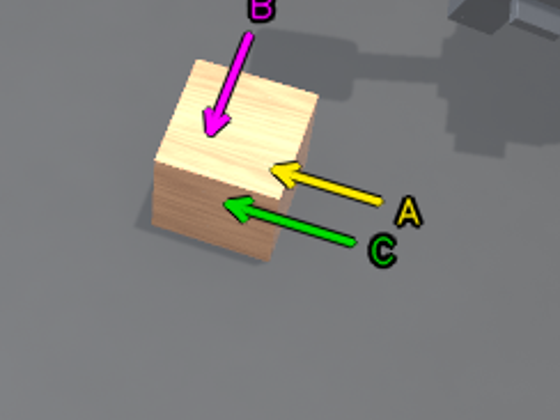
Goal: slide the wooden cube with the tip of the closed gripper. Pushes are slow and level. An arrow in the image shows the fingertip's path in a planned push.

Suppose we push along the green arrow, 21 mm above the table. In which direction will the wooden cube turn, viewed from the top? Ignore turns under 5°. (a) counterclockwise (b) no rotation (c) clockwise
c
